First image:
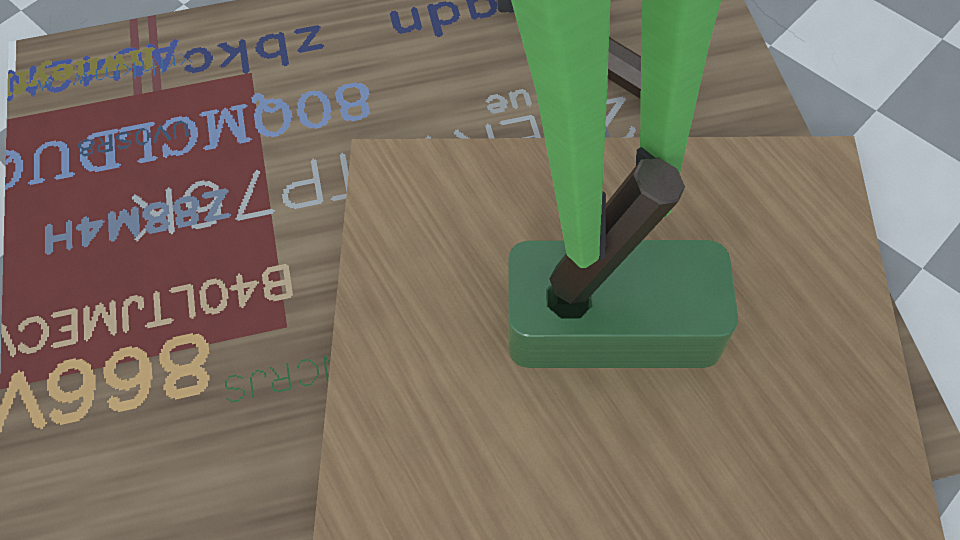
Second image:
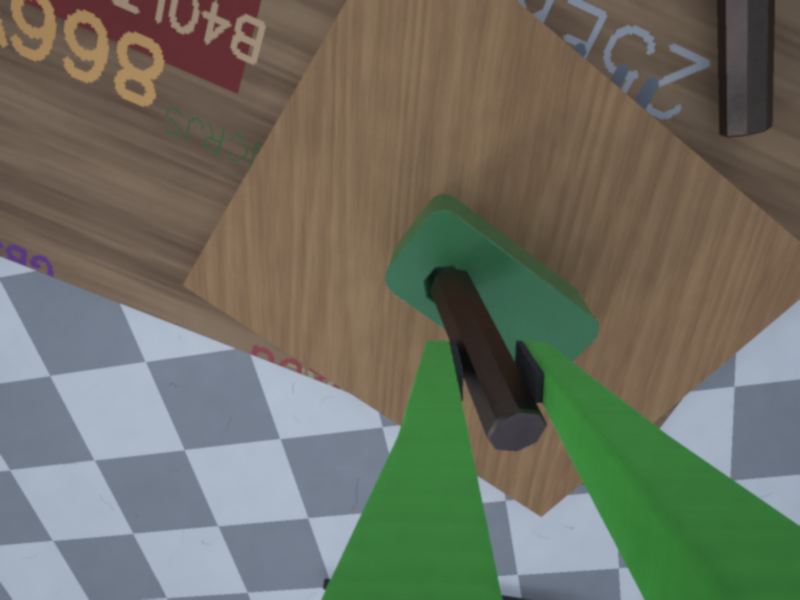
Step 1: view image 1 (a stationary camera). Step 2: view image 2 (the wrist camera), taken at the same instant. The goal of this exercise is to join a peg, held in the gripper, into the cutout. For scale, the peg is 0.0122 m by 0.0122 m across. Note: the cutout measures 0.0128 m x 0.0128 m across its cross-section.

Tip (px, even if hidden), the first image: (570, 284)
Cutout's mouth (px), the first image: (569, 297)
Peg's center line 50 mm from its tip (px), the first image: (647, 195)
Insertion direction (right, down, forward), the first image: [0.02, 0.47, 0.88]
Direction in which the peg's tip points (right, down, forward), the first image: [-0.29, 0.44, 0.85]
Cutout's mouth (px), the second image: (446, 286)
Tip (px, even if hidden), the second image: (451, 285)
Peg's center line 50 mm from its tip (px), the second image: (506, 407)
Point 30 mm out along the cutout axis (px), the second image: (445, 330)
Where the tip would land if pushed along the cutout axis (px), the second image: (451, 281)
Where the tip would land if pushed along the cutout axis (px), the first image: (569, 290)
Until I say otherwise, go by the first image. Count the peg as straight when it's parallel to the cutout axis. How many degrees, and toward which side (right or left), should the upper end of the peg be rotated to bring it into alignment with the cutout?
18° to the left
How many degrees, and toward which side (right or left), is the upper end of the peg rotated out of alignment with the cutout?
18° to the right
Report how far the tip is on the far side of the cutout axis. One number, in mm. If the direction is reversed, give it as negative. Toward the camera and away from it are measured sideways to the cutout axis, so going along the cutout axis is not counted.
+2.4
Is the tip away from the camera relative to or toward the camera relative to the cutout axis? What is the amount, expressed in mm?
Away, 2.4 mm
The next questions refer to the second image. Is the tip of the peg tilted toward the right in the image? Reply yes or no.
no
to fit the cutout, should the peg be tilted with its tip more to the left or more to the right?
right
